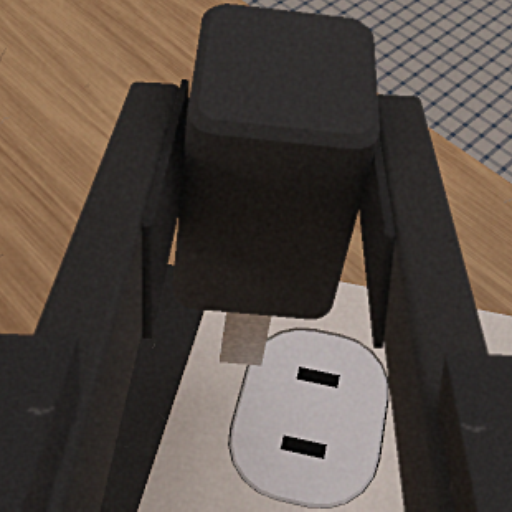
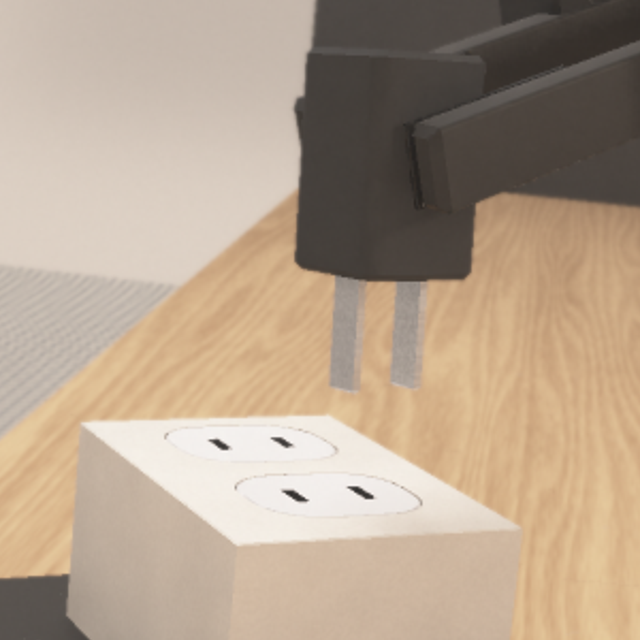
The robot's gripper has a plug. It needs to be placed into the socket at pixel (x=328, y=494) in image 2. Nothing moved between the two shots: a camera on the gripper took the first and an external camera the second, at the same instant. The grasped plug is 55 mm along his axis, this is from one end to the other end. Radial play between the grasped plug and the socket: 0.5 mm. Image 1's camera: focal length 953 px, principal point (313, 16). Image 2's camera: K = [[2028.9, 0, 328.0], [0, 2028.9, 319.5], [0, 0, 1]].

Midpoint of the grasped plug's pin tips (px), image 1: (243, 323)
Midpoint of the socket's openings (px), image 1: (311, 411)
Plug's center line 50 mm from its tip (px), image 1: (283, 93)
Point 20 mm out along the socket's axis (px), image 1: (319, 343)
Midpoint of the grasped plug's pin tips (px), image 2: (375, 388)
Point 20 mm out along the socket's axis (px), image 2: (339, 380)
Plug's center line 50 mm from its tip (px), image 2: (394, 80)
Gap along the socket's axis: 21.5 mm
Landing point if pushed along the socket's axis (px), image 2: (362, 515)
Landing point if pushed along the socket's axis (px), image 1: (240, 397)

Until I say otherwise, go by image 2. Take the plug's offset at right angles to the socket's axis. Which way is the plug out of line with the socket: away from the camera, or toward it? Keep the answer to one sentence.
It is out of line toward the camera.

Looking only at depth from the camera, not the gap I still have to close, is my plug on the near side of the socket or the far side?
It's on the near side.

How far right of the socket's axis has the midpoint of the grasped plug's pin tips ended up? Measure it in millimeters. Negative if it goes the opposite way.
6.0

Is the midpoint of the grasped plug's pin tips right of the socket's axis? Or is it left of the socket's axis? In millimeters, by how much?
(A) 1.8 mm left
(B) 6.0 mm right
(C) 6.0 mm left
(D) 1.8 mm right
B

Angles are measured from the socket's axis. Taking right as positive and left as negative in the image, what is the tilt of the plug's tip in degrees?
2°

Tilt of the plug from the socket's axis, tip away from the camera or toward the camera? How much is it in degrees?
Toward, 4 degrees

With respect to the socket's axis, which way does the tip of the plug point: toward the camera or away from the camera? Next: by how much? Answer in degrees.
Toward, 4 degrees

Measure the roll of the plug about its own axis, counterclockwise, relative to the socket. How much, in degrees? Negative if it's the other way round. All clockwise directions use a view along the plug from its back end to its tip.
11

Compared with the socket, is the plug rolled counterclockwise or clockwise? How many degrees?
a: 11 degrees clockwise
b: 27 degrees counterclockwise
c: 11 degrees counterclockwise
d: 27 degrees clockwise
c

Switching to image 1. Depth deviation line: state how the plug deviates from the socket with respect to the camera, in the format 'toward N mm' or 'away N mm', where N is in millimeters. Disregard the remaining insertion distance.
away 1.5 mm

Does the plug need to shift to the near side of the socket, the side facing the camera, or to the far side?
near
